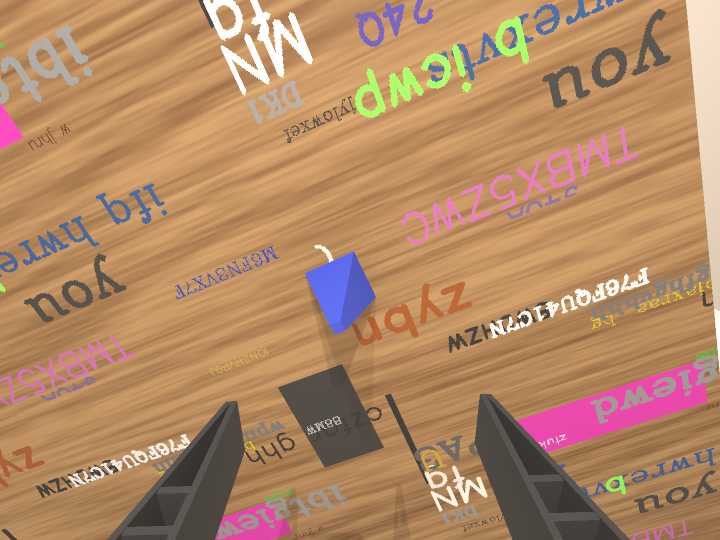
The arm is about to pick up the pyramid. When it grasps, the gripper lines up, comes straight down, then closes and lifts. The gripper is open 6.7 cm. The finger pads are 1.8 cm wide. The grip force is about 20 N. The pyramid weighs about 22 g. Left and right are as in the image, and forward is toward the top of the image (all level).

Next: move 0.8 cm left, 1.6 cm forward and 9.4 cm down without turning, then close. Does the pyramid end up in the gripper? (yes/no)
no

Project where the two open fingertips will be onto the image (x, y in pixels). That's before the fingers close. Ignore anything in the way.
(275, 265) and (406, 262)

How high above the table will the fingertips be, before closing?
3.4 cm

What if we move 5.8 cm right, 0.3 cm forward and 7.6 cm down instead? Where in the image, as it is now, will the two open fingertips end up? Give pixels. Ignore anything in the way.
(407, 302) and (547, 298)

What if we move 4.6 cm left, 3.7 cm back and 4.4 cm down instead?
(172, 421) and (329, 417)

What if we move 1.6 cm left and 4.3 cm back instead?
(207, 534) and (415, 527)

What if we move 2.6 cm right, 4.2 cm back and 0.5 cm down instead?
(336, 516) and (535, 509)

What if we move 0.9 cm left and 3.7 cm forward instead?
(190, 307) and (459, 300)

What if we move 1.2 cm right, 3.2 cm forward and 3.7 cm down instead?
(297, 275) and (488, 270)

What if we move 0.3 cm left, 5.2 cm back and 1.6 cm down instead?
(260, 506) and (440, 501)
